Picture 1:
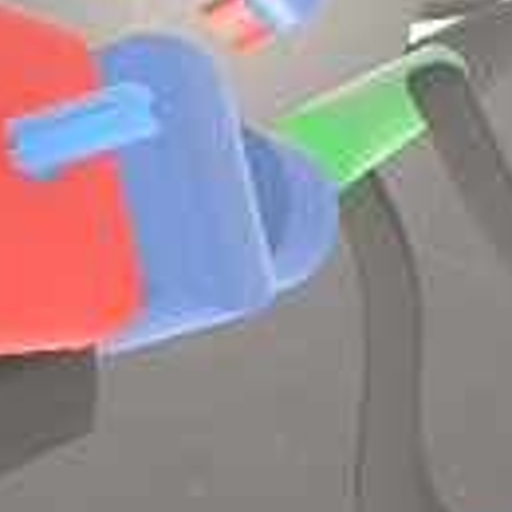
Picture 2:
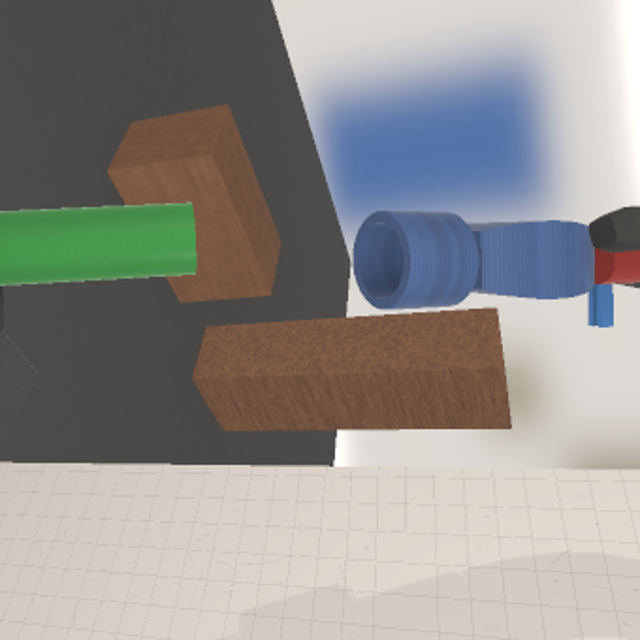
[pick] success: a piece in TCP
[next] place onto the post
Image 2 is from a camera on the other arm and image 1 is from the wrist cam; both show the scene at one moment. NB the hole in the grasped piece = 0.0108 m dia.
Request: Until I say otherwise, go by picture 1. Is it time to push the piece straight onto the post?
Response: Not yet. Tilt the piece's back end 3 degrees to the right and 17 degrees toward the bottom of the picture, pivoting on its leading end. Shift the piece 5 mm to the left. Then push it straight on.
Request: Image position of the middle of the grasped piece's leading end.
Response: [264, 213]
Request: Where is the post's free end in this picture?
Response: [308, 155]
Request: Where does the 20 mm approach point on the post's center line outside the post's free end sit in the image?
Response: [239, 197]
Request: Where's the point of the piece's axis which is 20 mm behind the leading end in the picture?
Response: [159, 197]
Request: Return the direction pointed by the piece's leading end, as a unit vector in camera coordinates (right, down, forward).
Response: [0.17, 0.13, 0.98]
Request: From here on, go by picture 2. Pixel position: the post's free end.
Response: [193, 238]
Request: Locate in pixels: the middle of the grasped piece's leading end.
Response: [379, 260]
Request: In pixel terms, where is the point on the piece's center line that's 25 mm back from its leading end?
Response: [511, 257]
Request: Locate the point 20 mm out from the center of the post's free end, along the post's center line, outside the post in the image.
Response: [333, 231]
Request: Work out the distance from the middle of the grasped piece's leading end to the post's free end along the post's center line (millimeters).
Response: 26
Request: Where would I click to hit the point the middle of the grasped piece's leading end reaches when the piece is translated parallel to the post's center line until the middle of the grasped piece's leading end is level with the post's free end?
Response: [195, 270]
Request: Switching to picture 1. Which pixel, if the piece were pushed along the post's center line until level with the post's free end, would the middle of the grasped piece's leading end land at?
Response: [349, 156]
